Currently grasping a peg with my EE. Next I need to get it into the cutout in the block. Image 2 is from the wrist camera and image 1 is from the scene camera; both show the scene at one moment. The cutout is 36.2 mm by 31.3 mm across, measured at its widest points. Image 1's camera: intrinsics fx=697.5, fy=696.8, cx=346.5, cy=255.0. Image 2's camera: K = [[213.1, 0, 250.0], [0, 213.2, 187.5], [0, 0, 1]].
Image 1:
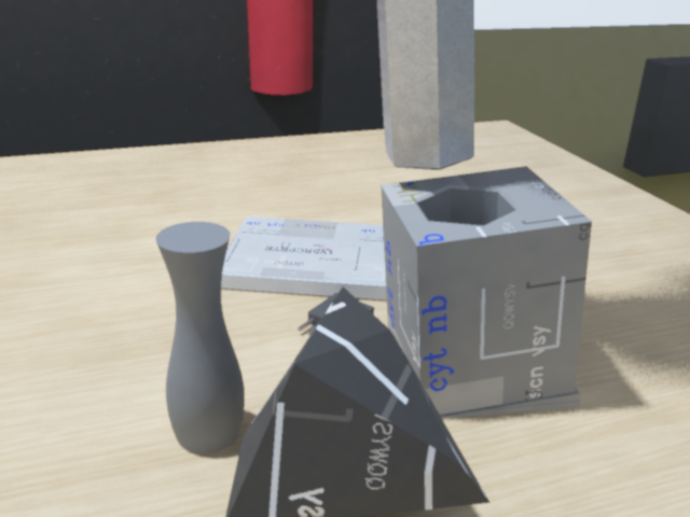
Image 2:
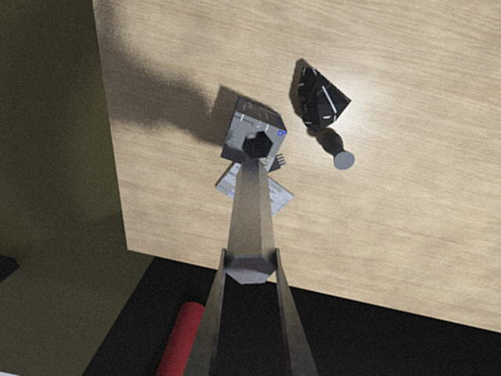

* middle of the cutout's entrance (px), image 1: (465, 204)
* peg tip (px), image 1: (428, 157)
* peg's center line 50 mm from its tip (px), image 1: (425, 22)
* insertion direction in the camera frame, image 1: [0.07, 0.88, 0.46]
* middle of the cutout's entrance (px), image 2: (257, 145)
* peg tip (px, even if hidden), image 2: (252, 172)
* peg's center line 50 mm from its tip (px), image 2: (251, 198)
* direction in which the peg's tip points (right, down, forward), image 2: [0.02, -0.57, 0.82]
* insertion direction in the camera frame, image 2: [0.01, -0.55, 0.84]
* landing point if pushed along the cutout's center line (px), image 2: (252, 168)
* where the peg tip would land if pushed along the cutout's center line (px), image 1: (429, 178)
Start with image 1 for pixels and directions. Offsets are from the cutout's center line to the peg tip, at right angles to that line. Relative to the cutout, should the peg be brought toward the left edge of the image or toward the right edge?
It should be brought toward the right edge.
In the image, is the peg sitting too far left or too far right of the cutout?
Left
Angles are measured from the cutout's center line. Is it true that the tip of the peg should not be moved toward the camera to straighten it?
Yes
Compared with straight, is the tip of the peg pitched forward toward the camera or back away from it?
The tip is pitched forward toward the camera.
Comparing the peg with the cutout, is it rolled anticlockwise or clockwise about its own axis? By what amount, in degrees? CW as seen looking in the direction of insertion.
clockwise, 2.6°
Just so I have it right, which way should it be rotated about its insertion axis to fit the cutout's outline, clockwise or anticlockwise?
Anticlockwise
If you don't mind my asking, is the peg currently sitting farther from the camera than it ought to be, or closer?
farther
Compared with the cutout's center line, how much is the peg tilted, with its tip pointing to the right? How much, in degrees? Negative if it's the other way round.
0.7
